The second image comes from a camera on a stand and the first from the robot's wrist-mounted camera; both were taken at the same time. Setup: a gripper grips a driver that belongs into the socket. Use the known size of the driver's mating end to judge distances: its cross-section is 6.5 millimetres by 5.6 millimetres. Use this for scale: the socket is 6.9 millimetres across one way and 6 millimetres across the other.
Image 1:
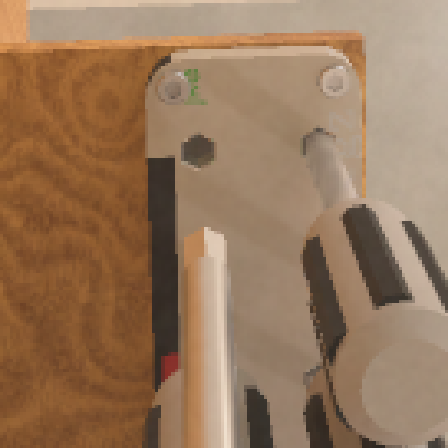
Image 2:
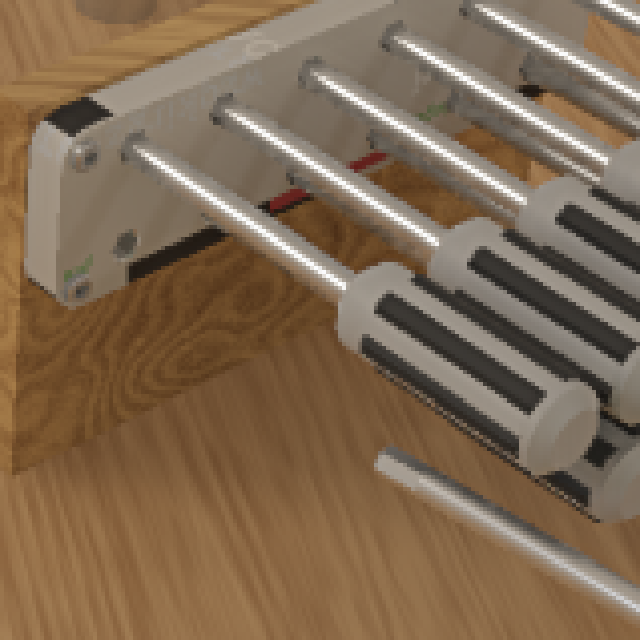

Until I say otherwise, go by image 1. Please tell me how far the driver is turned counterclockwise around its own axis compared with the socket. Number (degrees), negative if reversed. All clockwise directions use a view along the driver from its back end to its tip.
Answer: 0

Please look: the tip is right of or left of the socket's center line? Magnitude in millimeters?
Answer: left, 0.1 mm

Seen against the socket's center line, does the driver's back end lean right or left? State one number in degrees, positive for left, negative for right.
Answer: 0

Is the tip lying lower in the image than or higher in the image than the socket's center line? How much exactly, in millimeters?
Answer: higher, 7.4 mm

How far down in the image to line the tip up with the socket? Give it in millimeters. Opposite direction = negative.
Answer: +7.4

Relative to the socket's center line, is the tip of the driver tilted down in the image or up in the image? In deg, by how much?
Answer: up, 7 degrees

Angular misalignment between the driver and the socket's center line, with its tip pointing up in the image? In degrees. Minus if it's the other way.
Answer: +7
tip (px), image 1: [204, 246]
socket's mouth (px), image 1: [198, 152]
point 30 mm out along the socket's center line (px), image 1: [200, 194]
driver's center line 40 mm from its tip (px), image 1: [210, 393]
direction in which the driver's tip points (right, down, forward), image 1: [-0.16, -0.24, 0.96]
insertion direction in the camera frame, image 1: [-0.17, -0.12, 0.98]
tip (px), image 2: [383, 458]
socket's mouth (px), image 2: [126, 246]
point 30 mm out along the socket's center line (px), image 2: [225, 315]
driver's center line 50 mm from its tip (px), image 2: [602, 586]
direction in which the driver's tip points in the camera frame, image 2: [-0.74, -0.46, 0.49]
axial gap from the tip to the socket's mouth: 81.6 mm
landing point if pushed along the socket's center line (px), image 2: [98, 258]
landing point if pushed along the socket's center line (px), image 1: [197, 115]

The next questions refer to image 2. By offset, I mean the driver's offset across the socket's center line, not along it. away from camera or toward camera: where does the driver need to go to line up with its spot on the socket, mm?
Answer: away from camera, 5.2 mm

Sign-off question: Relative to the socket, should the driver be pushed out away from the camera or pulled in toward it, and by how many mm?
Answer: Out away from the camera, 5.2 mm

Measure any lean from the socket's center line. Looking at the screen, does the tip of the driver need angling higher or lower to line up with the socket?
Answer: Higher
